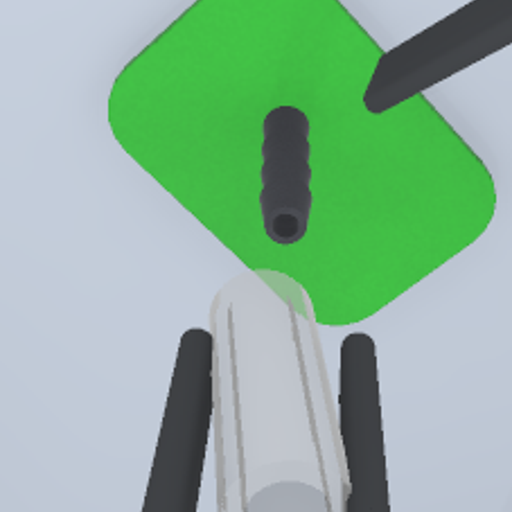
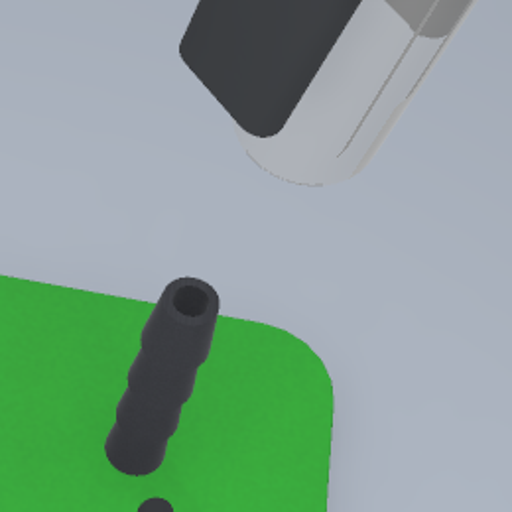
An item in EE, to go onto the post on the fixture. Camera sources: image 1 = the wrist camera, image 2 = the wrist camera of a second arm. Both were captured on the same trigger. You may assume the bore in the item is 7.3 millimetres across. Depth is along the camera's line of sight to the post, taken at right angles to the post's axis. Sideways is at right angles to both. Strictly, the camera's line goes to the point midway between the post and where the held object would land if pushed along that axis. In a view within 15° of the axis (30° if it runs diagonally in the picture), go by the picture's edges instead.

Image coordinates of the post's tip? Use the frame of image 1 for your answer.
[285, 225]
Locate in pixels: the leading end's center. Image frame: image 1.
[261, 316]
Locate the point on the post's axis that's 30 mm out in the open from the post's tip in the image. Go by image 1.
[285, 364]
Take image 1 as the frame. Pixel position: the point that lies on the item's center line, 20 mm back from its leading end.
[273, 411]
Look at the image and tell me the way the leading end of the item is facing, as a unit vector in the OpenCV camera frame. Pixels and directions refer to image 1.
[-0.06, -0.44, 0.90]
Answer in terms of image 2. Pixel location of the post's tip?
[190, 301]
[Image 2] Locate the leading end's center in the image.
[305, 122]
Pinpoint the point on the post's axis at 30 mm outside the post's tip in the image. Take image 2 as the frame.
[281, 63]
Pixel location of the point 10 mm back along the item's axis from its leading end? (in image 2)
[352, 37]
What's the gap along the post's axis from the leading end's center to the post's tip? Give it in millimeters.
24 mm
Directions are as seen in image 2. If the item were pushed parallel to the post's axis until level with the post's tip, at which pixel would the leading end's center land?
[228, 303]
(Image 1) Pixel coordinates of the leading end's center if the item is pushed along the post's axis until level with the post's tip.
[264, 209]
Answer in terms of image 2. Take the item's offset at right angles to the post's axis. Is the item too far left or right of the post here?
right
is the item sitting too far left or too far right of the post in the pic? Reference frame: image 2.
too far right
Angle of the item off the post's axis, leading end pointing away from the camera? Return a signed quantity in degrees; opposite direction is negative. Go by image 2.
7
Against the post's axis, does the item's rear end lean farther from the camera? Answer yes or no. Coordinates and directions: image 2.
no
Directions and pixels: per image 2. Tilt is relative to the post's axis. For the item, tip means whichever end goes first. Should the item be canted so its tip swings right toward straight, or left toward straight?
Right
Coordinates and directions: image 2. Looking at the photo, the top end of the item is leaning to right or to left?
right
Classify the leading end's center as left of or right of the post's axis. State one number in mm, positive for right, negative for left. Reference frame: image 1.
-3
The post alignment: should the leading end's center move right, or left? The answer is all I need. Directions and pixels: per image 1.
right
